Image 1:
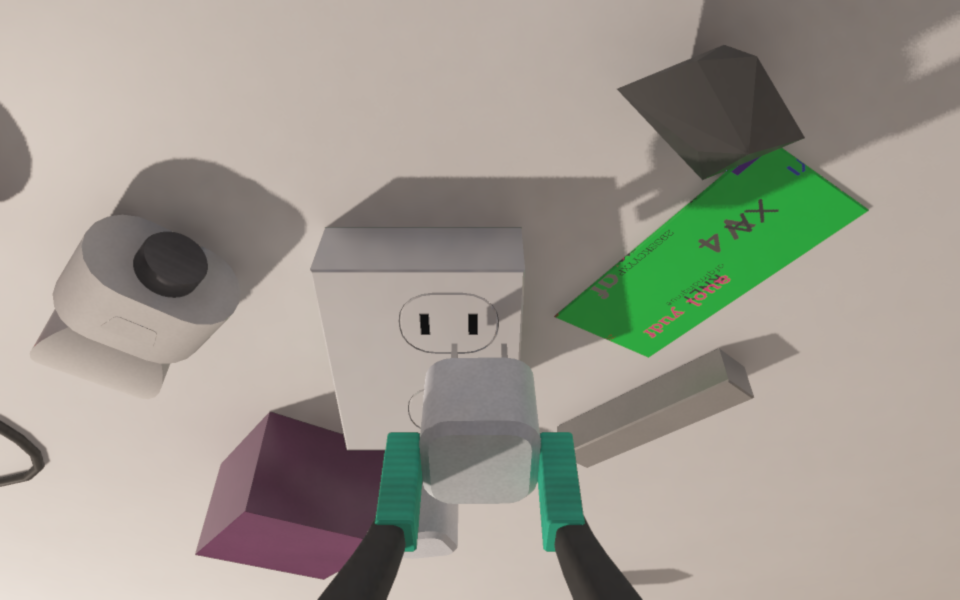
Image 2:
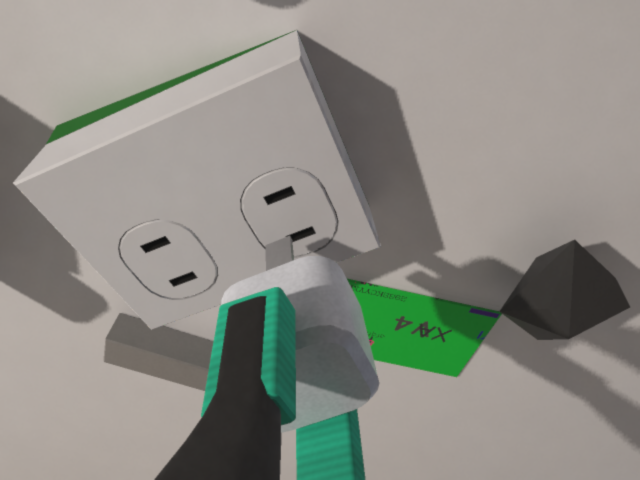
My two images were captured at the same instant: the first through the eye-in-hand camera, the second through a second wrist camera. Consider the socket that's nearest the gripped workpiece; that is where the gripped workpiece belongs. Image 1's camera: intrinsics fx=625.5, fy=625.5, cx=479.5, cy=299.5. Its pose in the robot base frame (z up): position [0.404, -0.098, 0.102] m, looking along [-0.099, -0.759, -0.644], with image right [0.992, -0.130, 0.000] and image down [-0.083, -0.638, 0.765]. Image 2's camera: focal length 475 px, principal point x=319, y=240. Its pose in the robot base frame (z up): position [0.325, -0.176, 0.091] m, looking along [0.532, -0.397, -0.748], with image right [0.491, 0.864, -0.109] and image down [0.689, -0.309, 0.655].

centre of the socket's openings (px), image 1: x=448, y=324
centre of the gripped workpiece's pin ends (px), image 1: x=479, y=351
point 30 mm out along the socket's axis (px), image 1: x=443, y=411
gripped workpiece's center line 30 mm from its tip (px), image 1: x=479, y=442
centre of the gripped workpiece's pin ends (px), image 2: x=289, y=260
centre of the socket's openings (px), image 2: x=290, y=215
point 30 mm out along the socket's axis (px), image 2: x=294, y=302
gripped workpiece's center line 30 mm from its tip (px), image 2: x=297, y=356
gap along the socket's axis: 6.2 mm
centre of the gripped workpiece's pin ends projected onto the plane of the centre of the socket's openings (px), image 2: x=289, y=244
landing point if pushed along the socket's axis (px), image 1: x=479, y=335

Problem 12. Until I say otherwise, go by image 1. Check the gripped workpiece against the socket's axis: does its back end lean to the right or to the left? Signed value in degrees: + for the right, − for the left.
0

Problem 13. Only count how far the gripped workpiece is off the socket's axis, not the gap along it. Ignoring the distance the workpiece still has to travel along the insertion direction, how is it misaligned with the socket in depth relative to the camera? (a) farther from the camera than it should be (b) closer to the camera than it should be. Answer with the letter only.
a

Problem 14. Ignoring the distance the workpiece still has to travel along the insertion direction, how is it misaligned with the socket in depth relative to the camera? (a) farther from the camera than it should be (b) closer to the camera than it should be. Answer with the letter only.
a

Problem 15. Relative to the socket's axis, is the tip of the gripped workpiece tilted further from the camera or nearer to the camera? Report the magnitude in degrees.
further, 2°

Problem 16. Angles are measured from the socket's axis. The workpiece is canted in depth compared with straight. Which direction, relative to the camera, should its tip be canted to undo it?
Toward the camera

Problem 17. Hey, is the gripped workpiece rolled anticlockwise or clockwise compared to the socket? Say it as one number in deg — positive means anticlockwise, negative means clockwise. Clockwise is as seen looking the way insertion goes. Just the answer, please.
0

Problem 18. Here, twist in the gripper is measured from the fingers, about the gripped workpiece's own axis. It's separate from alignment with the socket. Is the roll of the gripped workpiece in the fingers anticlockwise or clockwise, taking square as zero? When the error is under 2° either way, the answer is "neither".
neither
